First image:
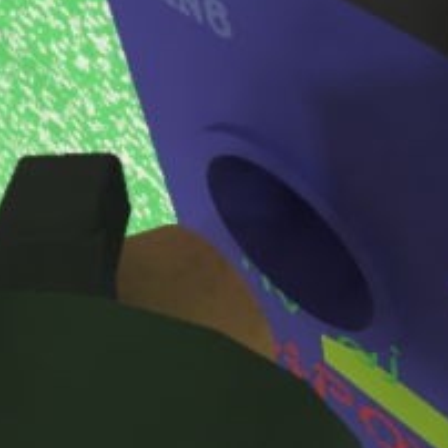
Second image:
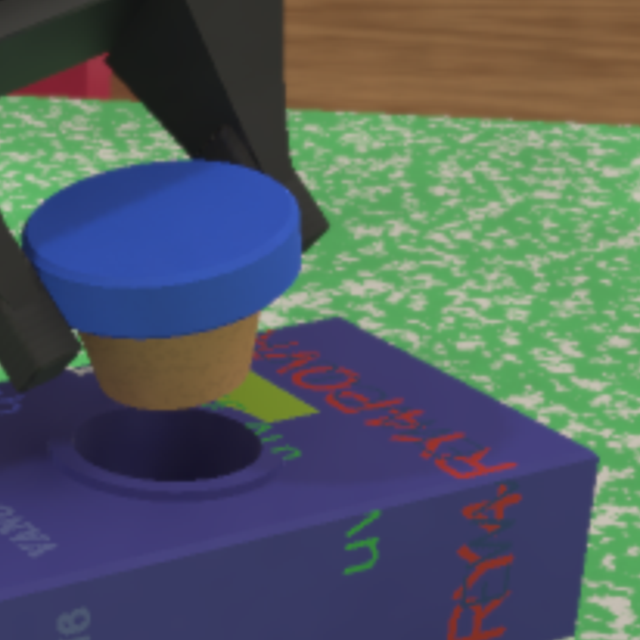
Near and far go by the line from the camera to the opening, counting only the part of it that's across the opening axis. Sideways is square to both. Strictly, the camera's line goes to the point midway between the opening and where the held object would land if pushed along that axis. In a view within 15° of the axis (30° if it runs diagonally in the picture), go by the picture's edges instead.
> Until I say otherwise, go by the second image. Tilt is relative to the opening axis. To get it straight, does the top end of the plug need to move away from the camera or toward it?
Away
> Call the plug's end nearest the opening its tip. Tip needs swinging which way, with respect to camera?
Toward the camera.
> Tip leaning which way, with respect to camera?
Away from the camera.
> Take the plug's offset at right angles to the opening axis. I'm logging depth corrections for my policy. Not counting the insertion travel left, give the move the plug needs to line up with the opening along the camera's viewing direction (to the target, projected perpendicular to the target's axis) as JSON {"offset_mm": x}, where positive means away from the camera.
{"offset_mm": 0.9}
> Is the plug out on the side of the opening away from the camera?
No
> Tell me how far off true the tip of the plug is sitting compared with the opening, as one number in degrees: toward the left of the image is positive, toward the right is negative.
-7.6°
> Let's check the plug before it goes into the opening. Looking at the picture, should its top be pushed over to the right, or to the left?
Right
